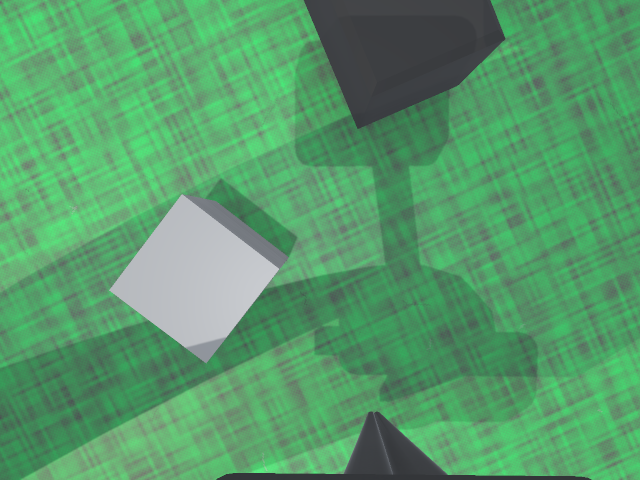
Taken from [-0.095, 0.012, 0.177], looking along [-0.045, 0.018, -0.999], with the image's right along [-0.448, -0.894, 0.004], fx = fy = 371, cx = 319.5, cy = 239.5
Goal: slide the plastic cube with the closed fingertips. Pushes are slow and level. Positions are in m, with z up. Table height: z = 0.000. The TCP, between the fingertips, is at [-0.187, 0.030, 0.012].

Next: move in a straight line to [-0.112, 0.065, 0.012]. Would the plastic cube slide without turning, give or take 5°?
No

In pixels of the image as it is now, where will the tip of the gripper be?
[230, 308]

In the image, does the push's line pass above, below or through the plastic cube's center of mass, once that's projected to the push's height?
Below it

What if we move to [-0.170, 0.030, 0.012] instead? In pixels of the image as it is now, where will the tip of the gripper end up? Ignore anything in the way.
[357, 385]
